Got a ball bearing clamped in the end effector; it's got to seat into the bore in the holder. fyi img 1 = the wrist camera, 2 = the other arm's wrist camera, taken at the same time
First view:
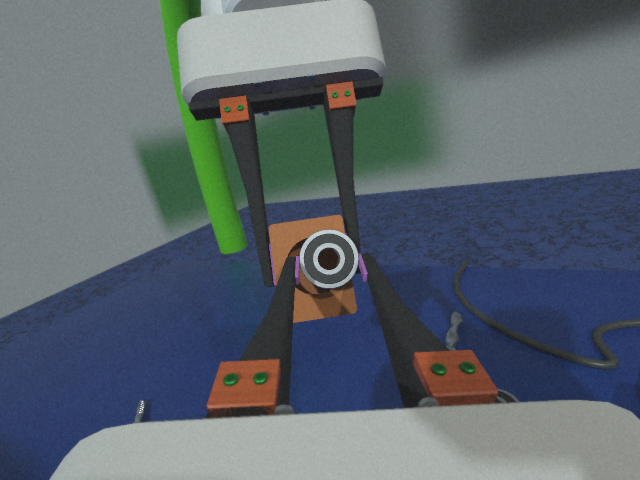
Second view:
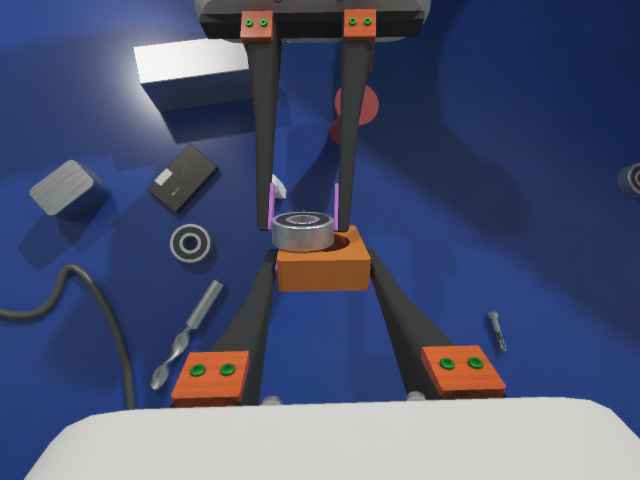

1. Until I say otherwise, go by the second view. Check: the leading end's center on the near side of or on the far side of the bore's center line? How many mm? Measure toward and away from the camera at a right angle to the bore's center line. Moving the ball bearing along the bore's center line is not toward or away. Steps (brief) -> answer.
Leading end at (303, 240), bore at (318, 241)
Gap along the axis ≈ 1.1 mm
Pushed straight in, it lands at (303, 242)
Its miss has a component of 1.3 px to the near side
Scale that way ≈ 0.59 px/mm
Offset = 1.3 / 0.59 = 2.2 mm
Answer: Near side, 2.2 mm
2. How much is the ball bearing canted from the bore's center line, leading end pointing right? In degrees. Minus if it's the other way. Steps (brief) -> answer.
Leading end at (303, 240)
10 mm back along its center line: (302, 223)
If it were straight, that would be at (302, 223)
The difference has a component of 0.0 px right
At about 1.88 px/mm, that's 0.0 / 1.88 = 0.0 mm
Its tail end leans asin(0.0 / 10) = 0° that way
Answer: 0
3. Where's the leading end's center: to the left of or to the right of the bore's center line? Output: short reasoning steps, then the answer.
Leading end at (303, 240), bore at (318, 241)
Gap along the axis ≈ 1.1 mm
Pushed straight in, it lands at (303, 242)
Its miss has a component of 15.4 px left
Scale that way ≈ 1.84 px/mm
Offset = 15.4 / 1.84 = 8.4 mm
Answer: Left
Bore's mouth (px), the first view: (314, 265)
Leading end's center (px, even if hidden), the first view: (328, 260)
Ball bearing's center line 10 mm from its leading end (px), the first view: (328, 258)
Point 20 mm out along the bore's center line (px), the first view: (314, 263)
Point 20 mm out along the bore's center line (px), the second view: (318, 205)
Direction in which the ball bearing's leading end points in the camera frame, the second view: [0.00, 0.95, 0.31]
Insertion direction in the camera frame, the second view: [0.00, 0.95, 0.31]
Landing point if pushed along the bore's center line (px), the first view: (328, 260)
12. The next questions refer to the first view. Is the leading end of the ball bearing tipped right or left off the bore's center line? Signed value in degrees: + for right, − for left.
0
